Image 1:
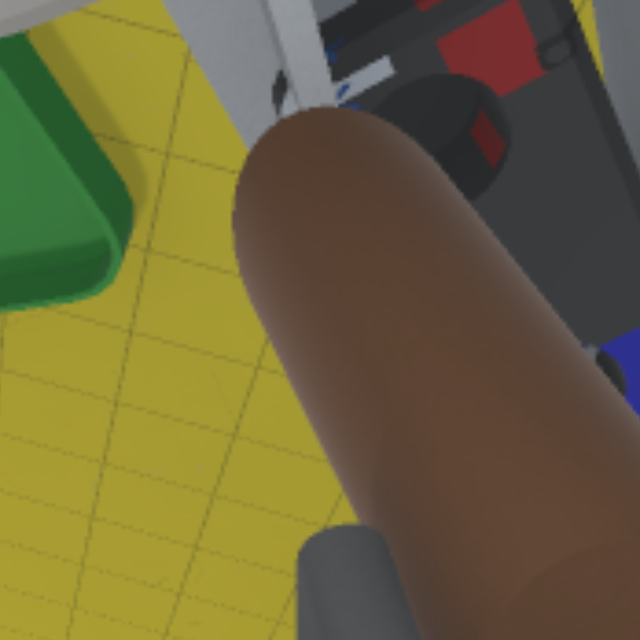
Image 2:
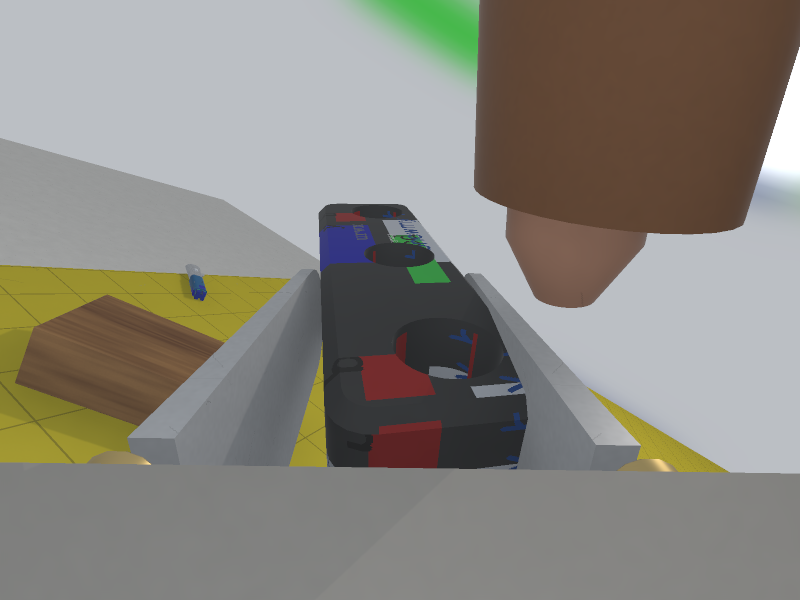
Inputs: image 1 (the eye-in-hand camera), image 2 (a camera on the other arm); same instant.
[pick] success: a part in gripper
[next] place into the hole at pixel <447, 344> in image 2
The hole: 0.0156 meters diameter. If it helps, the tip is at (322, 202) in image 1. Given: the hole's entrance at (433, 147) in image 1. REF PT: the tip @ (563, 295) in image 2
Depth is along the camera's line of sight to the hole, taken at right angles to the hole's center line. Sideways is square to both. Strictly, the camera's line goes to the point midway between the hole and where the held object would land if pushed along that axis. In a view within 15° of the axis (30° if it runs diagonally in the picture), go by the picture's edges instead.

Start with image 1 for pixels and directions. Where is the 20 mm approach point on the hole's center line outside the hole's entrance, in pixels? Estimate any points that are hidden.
(491, 247)
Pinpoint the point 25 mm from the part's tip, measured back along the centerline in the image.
(413, 347)
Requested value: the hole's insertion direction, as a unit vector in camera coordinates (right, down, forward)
[-0.07, -0.60, 0.80]
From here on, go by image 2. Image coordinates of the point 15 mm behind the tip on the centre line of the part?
(581, 164)
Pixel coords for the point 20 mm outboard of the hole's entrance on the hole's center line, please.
(463, 202)
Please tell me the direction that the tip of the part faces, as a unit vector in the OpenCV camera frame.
[0.05, 0.91, 0.42]
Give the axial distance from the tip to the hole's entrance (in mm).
10
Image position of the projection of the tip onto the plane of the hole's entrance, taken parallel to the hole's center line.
(545, 366)
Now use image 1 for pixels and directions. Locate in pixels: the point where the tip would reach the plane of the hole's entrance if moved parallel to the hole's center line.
(301, 152)
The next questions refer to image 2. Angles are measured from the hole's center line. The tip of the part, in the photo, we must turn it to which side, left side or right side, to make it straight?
left
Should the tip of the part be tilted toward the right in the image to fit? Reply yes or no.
no
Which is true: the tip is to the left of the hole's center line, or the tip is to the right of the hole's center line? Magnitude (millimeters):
13 mm right
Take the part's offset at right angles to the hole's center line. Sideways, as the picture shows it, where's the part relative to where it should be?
Too far right
